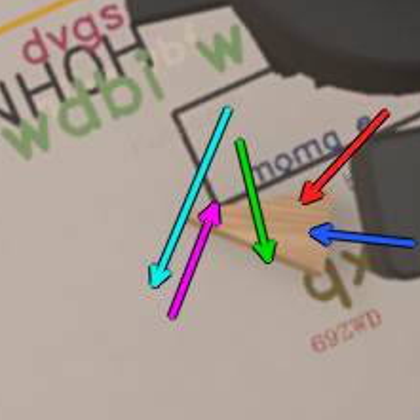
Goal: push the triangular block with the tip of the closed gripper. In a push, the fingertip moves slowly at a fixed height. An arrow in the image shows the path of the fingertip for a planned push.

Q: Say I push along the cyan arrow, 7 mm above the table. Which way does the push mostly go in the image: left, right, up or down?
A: down

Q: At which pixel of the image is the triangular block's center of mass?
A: (277, 228)

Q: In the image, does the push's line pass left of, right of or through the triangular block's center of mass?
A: Left of it

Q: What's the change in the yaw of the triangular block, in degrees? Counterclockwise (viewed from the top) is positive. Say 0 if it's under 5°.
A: 35
